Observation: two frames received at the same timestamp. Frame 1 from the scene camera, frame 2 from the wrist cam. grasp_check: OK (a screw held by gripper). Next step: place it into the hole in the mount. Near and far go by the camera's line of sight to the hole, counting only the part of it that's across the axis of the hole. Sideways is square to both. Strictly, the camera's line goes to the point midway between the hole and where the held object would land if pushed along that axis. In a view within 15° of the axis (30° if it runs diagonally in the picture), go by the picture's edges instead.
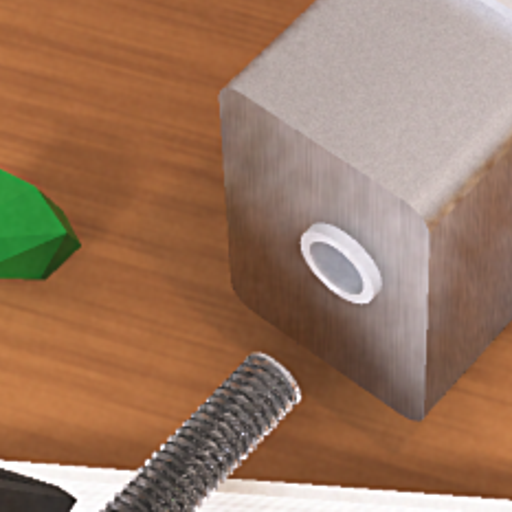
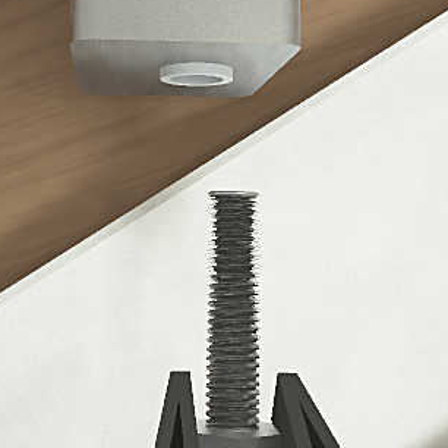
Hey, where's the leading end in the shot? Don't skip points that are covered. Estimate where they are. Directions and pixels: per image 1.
[275, 376]

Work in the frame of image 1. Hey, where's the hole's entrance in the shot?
[336, 268]

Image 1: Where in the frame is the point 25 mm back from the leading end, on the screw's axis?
[156, 501]

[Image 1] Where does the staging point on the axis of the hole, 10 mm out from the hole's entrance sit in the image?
[293, 313]

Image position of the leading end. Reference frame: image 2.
[234, 192]

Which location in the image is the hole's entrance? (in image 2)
[196, 79]

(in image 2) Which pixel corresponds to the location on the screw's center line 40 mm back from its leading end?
[232, 416]

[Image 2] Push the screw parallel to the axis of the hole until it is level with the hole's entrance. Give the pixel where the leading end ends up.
[234, 76]

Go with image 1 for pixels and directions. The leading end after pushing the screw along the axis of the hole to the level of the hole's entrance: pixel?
[371, 275]

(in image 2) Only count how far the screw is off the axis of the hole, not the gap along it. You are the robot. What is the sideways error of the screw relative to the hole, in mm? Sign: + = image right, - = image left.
+7.2 mm

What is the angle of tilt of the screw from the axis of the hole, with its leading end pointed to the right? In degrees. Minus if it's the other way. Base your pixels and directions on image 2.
0

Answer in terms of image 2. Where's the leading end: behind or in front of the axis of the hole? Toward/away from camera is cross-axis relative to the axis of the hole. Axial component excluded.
in front

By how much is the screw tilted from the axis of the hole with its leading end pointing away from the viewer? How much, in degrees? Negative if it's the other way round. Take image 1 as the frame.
0
